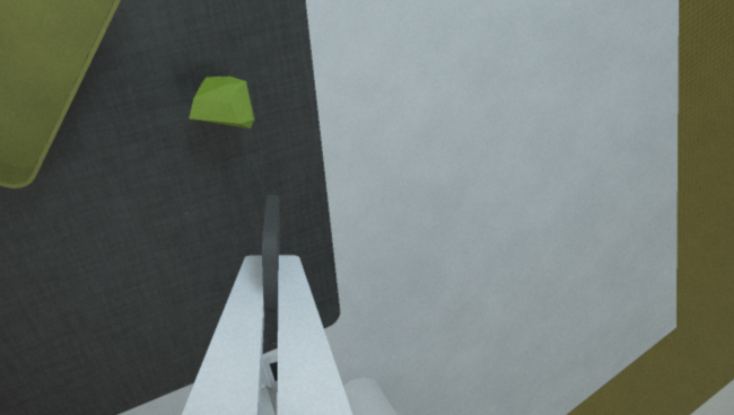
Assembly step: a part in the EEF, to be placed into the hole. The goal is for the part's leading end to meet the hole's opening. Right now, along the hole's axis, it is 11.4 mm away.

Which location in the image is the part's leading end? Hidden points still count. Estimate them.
(273, 341)
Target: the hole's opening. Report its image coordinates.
(276, 371)
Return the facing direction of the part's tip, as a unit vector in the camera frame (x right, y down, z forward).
[0.01, 0.90, 0.44]
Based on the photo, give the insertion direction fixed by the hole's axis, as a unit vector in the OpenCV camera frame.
[0.02, 0.90, 0.44]
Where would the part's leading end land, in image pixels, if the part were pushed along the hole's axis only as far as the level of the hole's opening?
(273, 363)
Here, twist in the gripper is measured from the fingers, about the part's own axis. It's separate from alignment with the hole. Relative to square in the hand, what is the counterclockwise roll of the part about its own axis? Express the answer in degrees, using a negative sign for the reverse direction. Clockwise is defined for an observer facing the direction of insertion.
-1
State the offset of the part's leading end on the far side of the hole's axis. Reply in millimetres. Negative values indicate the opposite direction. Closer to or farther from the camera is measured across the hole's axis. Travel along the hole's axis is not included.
+3
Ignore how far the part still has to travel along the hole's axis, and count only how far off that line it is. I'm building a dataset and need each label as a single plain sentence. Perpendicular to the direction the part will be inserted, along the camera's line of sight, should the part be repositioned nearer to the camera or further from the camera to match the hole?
It should be repositioned nearer to the camera.
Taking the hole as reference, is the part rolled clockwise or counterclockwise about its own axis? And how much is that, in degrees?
19° clockwise
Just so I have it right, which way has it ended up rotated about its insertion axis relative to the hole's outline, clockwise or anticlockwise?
Clockwise
